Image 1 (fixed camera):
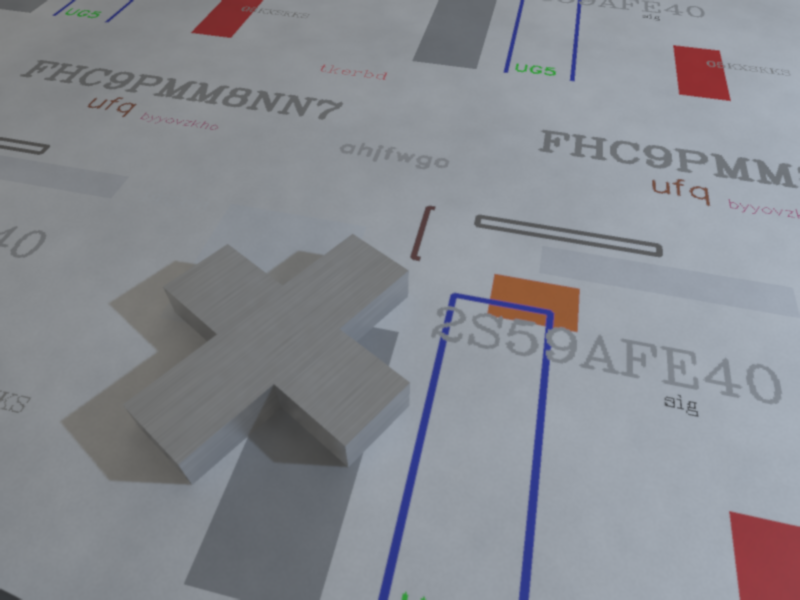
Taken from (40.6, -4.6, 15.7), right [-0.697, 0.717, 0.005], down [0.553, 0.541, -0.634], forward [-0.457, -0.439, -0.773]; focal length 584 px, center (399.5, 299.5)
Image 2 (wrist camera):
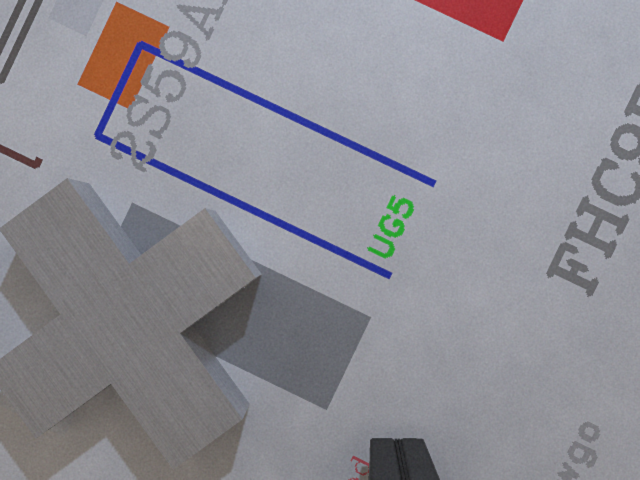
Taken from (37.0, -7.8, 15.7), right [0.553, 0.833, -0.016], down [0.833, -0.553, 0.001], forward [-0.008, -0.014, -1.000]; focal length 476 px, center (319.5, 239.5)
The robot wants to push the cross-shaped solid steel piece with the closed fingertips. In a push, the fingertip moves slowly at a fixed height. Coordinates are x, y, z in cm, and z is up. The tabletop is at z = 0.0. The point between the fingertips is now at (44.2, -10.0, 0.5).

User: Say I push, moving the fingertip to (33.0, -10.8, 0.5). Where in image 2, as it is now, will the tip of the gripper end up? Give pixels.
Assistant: (182, 188)

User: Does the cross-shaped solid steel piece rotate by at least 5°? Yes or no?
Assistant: Yes
